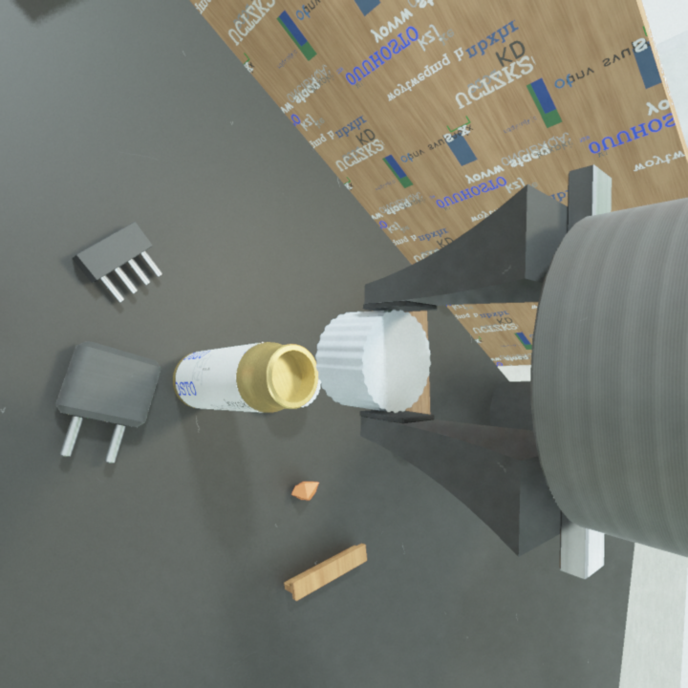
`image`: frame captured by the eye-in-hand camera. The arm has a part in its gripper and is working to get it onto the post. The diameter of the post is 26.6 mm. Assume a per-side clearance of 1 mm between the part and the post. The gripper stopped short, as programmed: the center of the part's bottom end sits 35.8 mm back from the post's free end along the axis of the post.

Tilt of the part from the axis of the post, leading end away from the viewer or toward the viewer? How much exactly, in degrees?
0°
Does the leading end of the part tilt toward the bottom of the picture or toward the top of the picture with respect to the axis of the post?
Up
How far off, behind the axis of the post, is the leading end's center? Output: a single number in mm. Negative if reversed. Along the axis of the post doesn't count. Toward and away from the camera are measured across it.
-0.8
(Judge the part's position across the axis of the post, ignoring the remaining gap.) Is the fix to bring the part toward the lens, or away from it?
Away from the lens, 0.8 mm.
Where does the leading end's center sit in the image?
(351, 359)
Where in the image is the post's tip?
(294, 376)
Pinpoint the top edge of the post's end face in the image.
(292, 345)
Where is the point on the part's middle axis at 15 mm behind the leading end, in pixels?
(382, 360)
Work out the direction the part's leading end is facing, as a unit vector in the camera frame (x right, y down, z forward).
[-0.67, -0.01, 0.75]
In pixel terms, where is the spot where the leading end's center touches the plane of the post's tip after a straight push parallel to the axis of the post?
(292, 363)
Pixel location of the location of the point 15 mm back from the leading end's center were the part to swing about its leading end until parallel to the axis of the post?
(383, 356)
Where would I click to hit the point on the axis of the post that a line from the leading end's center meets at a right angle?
(354, 373)
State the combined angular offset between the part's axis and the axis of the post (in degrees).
5°
